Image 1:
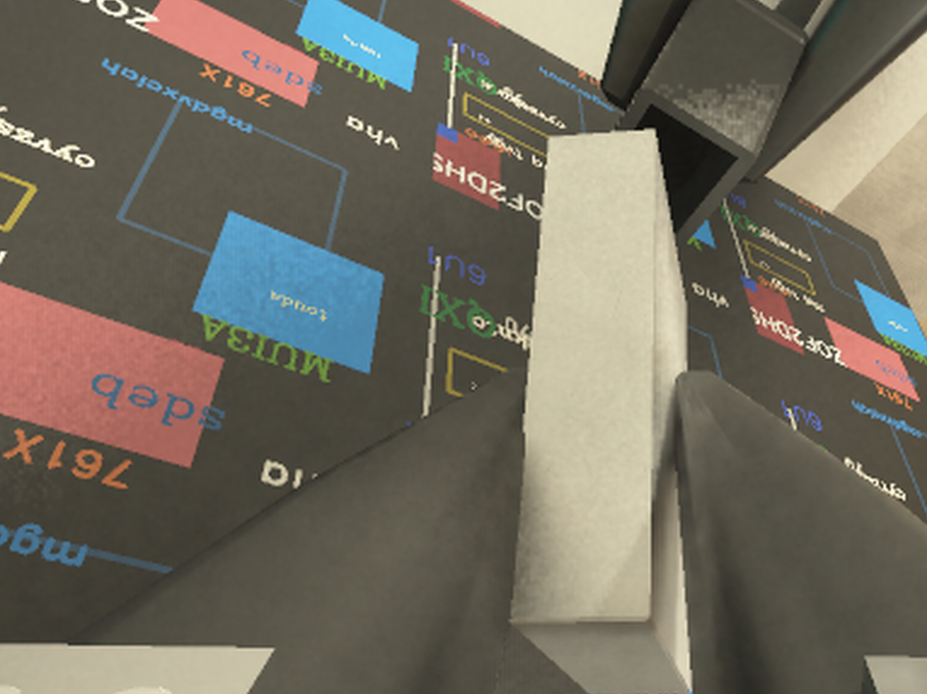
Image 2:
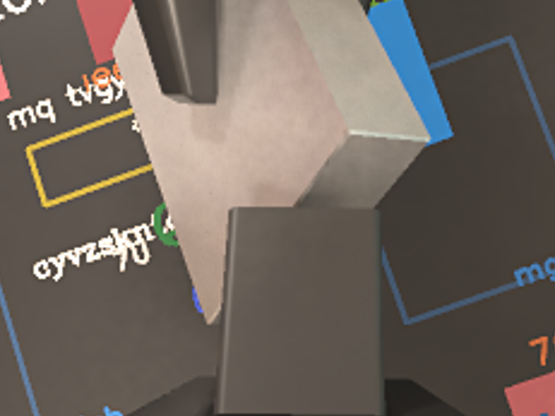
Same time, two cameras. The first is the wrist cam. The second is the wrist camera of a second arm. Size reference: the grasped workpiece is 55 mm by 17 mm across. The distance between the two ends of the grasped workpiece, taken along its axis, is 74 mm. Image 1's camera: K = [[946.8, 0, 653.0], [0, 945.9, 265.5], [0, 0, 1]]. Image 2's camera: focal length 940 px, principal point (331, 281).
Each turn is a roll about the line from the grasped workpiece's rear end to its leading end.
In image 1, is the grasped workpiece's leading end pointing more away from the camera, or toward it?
away
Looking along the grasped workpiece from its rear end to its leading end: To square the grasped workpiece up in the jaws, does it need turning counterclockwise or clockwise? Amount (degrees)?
8 degrees clockwise
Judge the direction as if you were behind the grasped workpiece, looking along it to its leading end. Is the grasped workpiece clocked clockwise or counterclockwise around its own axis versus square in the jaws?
counterclockwise
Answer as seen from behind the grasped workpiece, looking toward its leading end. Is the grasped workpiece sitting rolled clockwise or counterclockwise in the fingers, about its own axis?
counterclockwise
